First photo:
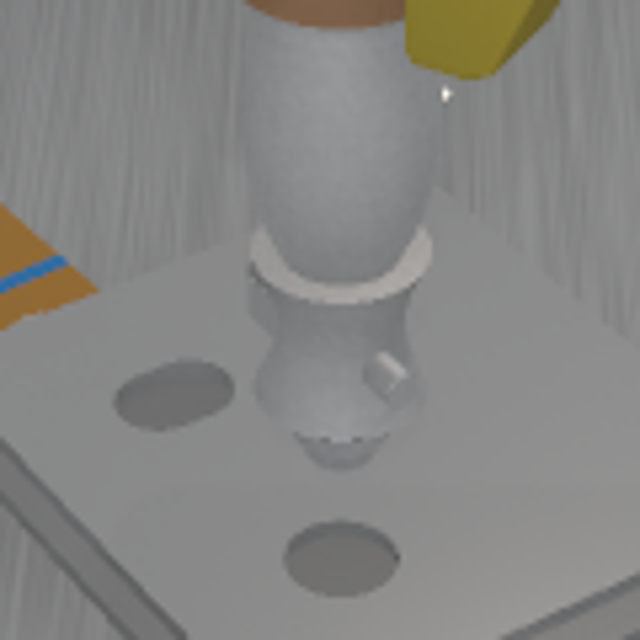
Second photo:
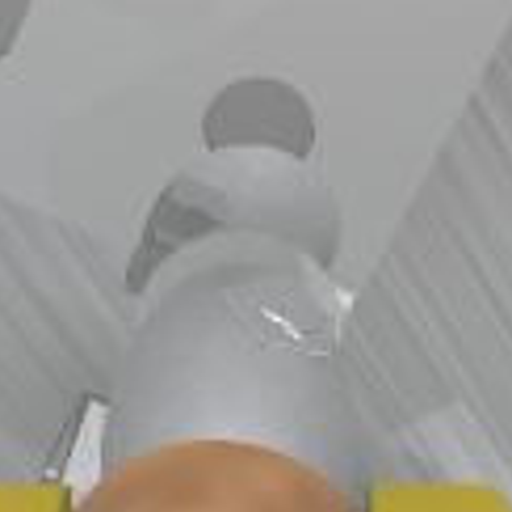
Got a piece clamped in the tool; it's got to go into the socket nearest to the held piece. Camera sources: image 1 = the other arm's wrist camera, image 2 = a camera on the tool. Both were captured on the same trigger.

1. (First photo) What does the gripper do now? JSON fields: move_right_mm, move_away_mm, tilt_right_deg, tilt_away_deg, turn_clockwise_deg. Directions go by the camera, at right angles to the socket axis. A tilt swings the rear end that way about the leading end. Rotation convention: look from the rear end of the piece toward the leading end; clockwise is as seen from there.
{"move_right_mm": 0.0, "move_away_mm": 0.0, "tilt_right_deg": 0, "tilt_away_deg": 0, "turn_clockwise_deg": 0}
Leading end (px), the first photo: [341, 450]
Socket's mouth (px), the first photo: [341, 558]
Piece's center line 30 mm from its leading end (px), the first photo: [341, 111]
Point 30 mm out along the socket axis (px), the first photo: [341, 237]
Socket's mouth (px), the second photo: [258, 128]
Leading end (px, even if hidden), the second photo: [253, 189]
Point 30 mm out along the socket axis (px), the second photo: [239, 331]
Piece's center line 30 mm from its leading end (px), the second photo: [230, 433]
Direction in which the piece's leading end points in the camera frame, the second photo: [0.00, -0.39, 0.92]
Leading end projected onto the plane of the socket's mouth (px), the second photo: [258, 128]
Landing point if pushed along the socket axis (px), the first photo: [341, 558]

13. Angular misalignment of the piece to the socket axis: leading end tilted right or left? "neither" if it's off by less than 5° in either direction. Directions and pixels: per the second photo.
neither
